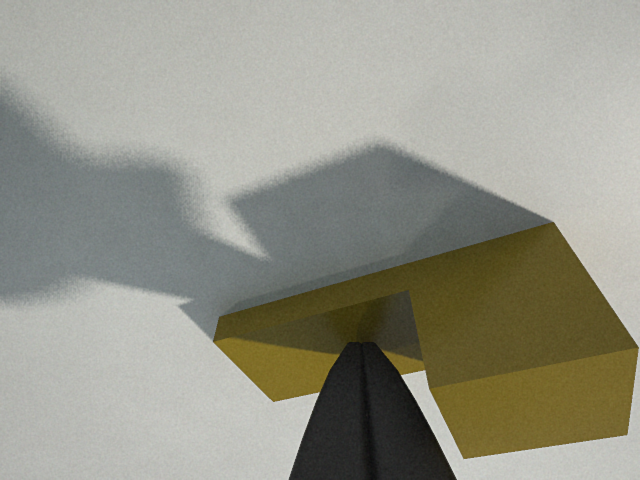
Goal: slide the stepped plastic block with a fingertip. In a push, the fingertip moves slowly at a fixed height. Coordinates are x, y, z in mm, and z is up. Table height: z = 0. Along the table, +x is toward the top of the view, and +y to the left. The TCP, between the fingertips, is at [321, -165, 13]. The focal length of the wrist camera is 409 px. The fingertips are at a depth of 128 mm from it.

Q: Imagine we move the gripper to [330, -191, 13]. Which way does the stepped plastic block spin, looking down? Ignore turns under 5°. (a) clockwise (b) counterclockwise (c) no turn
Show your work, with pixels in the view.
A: The push goes from [360, 353] to [449, 336].
In the view, it goes mostly right.
The center of mass is at [449, 342]. Projected to the push's height, it's at [447, 335].
The push's line passes through the center of mass.
Pushing right, through the center of mass, slides it with almost no turn.
Answer: c

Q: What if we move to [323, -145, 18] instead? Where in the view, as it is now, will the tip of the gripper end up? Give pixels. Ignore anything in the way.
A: [295, 362]

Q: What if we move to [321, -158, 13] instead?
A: [338, 353]

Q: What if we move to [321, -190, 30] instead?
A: [450, 405]
